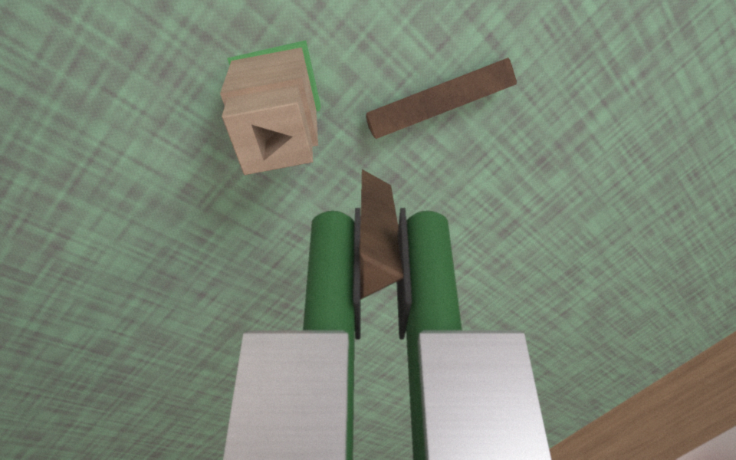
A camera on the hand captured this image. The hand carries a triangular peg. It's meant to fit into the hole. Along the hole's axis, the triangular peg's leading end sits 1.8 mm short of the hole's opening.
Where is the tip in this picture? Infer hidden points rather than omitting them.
(371, 184)
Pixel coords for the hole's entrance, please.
(269, 141)
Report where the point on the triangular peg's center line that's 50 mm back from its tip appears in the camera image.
(374, 240)
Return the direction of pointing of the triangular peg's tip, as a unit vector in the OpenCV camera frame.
[0.00, -0.39, 0.92]
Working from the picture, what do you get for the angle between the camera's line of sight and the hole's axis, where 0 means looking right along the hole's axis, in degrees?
28.2°
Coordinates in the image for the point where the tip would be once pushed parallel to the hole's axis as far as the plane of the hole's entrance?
(370, 181)
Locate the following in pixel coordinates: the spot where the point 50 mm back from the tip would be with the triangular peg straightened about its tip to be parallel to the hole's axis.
(392, 280)
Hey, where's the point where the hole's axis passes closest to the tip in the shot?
(269, 143)
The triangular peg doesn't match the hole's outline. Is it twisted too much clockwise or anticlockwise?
clockwise
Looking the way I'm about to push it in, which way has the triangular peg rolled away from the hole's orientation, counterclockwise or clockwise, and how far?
Clockwise, 9.4°.
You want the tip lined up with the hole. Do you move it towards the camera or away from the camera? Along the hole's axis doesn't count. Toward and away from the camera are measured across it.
towards
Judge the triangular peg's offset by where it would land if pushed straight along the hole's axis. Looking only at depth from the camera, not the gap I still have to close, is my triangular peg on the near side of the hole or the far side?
It's on the far side.
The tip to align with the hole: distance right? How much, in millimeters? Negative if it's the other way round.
-35.1
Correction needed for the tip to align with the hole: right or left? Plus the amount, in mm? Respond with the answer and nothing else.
left, 35.1 mm
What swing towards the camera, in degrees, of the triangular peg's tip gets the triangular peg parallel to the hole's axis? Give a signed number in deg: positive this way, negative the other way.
16.0
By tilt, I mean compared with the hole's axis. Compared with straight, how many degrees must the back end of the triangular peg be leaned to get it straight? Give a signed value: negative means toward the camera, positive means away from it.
+16.0°
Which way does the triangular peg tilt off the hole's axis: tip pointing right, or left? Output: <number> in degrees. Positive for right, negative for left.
6.0
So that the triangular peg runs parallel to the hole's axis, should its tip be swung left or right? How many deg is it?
left, 6.0°
